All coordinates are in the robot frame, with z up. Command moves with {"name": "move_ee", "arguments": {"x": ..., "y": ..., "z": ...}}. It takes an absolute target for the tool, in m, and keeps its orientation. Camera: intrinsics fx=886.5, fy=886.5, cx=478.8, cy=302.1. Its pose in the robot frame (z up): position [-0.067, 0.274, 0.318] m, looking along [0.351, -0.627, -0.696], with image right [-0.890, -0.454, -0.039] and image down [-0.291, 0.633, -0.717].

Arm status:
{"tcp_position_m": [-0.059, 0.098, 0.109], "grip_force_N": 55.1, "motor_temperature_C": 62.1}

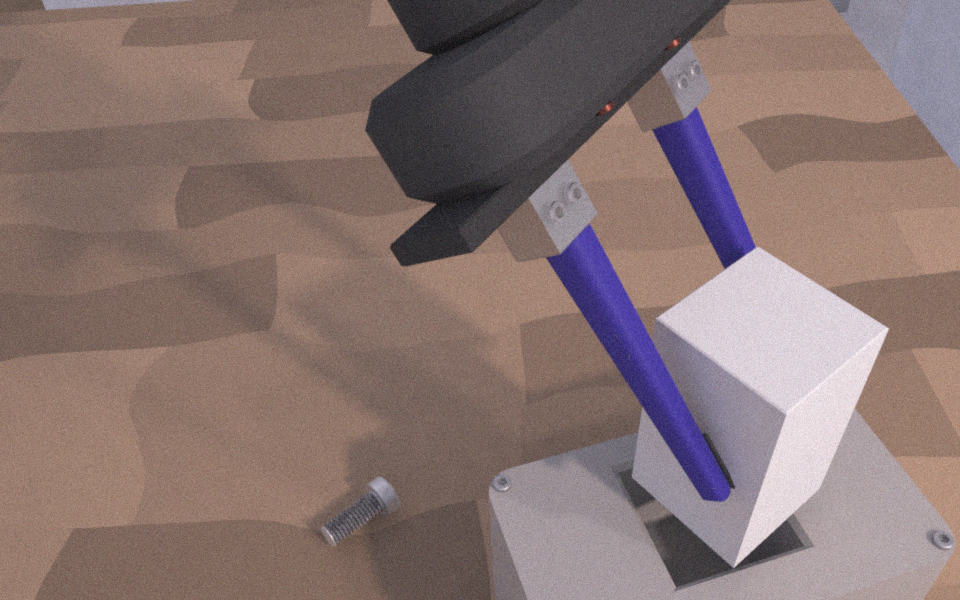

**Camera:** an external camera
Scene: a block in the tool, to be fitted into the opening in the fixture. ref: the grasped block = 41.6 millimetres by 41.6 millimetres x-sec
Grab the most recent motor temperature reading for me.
62.1 C
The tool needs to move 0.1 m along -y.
{"name": "move_ee", "arguments": {"x": -0.059, "y": -0.002, "z": 0.109}}
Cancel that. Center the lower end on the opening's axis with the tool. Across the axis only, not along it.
{"name": "move_ee", "arguments": {"x": -0.056, "y": 0.102, "z": 0.109}}
